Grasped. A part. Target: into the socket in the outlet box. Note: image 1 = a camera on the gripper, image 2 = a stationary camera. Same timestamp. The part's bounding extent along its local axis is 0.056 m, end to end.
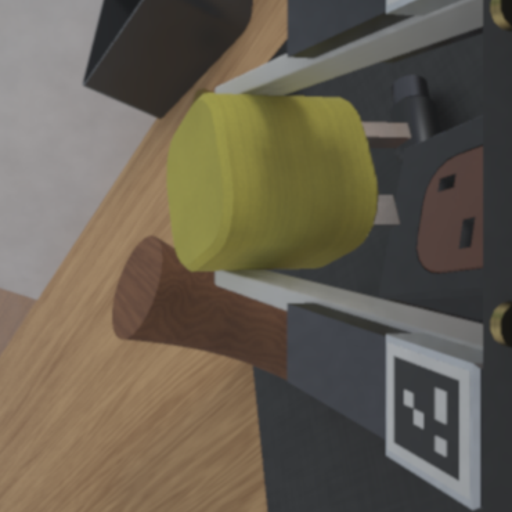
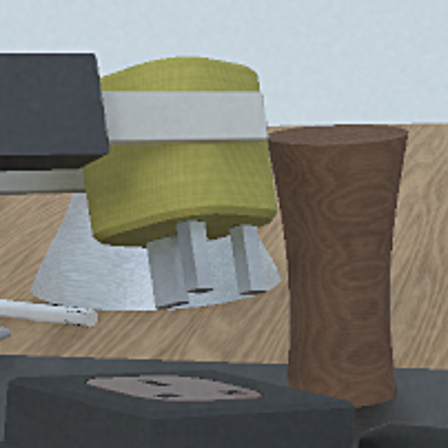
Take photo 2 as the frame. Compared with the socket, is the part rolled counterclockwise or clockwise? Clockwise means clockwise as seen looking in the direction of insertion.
counterclockwise
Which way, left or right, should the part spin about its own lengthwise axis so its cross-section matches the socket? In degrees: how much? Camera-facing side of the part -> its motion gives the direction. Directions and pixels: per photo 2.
left, 10 degrees
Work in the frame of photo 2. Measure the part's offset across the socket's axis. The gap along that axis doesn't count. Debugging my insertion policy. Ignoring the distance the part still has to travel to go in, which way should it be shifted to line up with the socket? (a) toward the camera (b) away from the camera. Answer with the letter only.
a
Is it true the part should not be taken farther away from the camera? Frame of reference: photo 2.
Yes
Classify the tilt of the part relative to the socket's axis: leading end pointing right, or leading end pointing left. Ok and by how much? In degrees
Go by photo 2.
right, 13 degrees
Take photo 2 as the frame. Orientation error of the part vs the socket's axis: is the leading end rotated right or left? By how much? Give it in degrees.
right, 13 degrees
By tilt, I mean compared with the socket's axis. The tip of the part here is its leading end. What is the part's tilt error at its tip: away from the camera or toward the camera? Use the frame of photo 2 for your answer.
The tip is off by 13° toward the camera.
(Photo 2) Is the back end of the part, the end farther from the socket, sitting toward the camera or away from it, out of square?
Away from it
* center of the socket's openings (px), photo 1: (470, 206)
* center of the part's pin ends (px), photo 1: (386, 186)
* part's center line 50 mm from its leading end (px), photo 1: (212, 185)
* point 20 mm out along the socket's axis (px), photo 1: (404, 182)
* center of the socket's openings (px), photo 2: (174, 387)
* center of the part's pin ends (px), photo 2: (196, 300)
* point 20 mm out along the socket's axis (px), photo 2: (181, 307)
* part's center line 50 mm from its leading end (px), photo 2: (167, 102)
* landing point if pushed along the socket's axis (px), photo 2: (188, 386)
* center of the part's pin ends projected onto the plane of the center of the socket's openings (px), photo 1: (456, 210)
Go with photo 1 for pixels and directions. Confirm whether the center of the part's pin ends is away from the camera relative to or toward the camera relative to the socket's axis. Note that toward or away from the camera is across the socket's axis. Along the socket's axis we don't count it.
away
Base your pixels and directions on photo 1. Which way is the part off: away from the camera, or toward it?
away
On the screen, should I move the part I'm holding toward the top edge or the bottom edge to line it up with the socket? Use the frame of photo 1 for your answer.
top
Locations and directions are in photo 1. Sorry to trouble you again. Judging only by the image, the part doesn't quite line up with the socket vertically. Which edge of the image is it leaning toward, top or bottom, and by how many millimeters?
Bottom, 2 mm
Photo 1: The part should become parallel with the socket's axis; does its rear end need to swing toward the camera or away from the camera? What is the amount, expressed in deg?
away, 8 degrees
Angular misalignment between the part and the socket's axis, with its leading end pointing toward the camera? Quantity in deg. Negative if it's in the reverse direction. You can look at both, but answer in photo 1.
-8
